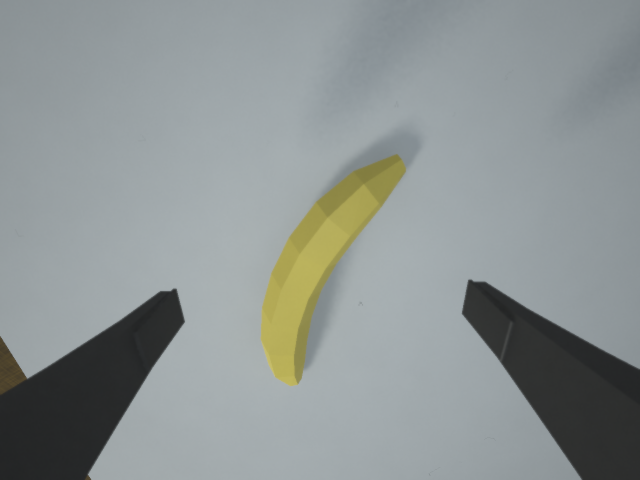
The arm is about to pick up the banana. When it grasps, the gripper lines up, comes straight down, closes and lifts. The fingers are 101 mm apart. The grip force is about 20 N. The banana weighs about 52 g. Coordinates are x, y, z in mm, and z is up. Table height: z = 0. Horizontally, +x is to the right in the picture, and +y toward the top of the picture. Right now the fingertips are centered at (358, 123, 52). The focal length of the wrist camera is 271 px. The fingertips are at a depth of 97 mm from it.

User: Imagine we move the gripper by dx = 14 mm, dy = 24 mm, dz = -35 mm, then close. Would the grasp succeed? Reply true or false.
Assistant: false

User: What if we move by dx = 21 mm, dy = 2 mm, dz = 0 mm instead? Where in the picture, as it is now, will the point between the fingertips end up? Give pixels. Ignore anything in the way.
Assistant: (381, 296)

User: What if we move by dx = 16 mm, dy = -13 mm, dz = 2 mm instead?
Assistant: (367, 333)
